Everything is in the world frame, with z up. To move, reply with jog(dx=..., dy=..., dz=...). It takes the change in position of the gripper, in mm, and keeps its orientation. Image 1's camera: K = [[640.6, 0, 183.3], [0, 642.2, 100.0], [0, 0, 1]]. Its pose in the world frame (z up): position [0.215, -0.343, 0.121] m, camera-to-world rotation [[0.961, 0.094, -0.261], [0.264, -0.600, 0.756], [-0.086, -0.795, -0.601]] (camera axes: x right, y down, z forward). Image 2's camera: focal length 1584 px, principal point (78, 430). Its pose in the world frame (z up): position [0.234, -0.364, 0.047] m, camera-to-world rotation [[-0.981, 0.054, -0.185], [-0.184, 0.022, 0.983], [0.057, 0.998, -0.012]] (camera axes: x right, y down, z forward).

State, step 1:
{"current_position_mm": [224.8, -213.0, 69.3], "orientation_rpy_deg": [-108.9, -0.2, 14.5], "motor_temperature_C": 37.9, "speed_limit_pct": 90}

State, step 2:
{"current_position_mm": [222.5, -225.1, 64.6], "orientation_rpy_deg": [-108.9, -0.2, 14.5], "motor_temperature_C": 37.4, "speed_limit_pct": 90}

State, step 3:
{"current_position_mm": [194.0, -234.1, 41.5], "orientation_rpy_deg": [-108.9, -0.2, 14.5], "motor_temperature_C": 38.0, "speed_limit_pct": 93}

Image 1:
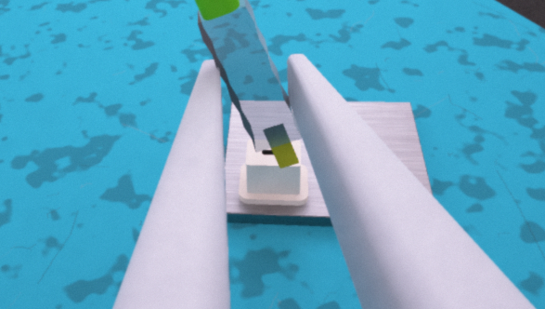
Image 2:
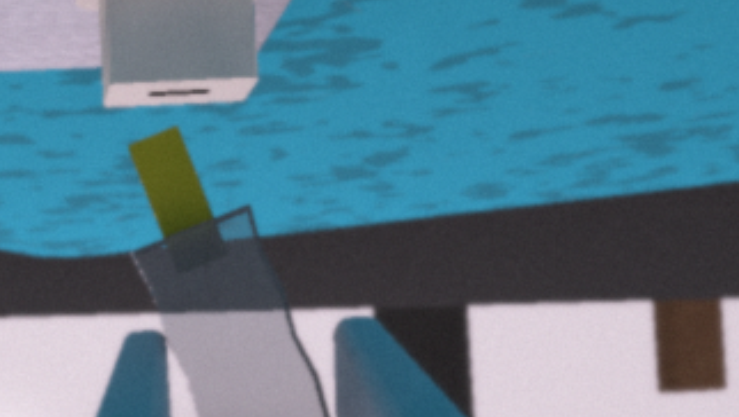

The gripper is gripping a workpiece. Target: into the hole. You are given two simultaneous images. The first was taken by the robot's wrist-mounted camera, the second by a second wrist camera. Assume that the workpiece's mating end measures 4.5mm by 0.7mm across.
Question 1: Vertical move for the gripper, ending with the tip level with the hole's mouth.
jog(dx=0.0, dy=0.0, dz=-5.8)
